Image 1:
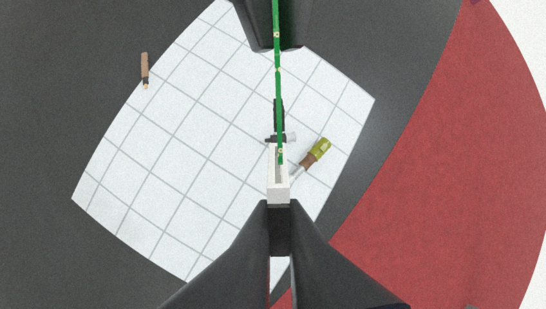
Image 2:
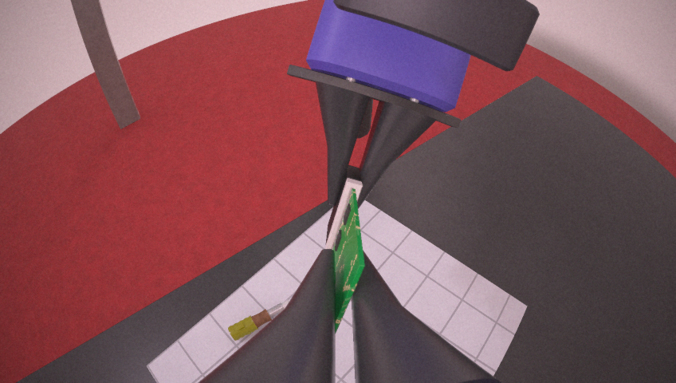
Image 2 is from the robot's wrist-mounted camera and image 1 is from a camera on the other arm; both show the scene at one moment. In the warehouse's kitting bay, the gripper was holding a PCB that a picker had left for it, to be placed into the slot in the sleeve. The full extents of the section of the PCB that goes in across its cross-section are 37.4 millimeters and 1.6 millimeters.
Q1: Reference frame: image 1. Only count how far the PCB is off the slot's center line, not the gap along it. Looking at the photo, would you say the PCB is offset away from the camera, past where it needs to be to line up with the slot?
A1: No
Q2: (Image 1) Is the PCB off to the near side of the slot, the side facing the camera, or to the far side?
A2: near
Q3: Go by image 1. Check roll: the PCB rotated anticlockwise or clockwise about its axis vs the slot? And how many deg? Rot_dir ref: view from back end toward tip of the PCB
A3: 0.0°
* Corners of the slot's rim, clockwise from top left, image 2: (351,188), (355,189), (334,250), (331,249)
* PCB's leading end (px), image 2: (342,222)
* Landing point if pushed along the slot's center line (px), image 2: (342,215)
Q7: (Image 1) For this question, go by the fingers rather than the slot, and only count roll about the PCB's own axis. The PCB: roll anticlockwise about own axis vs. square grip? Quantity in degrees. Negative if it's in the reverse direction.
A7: -17.9
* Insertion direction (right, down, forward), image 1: [0.03, 0.92, 0.39]
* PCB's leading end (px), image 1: (279,144)
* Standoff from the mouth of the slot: 8.4 mm
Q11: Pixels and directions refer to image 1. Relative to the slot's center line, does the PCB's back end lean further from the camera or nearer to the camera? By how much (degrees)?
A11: 0.2° further
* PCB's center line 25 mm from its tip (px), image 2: (342,247)
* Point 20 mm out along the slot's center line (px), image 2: (342,239)
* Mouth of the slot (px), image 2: (342,221)
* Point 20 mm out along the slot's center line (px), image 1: (276,114)
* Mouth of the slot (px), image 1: (277,160)
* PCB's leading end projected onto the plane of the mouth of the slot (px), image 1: (279,163)
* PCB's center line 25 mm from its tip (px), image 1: (277,81)
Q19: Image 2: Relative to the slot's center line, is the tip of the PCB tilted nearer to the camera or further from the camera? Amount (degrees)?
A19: 0.3° nearer
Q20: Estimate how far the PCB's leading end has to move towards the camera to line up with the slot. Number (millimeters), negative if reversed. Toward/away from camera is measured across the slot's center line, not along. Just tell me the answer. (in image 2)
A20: -3.6
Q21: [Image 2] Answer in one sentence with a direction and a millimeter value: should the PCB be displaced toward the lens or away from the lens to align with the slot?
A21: It should be displaced 3.6 mm away from the lens.
